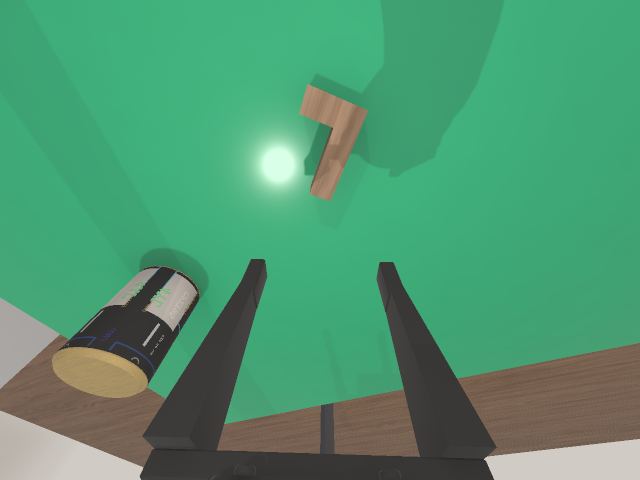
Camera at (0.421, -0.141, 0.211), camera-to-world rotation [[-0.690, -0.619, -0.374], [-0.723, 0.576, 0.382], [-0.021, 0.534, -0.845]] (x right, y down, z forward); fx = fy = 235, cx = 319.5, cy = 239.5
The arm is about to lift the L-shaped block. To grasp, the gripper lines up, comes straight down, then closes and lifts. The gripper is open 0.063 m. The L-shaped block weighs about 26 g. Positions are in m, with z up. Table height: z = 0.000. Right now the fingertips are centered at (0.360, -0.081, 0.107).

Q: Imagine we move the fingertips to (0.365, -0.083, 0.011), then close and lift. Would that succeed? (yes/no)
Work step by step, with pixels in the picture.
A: Open fingertips: (286, 196) and (356, 197)
Their height above the table: 0.011 m
Way in: clear.
The fingers overlap it by 0.013 m from their tips.
They meet a corner or a slope.
That's too steep for friction to hold.
Answer: no
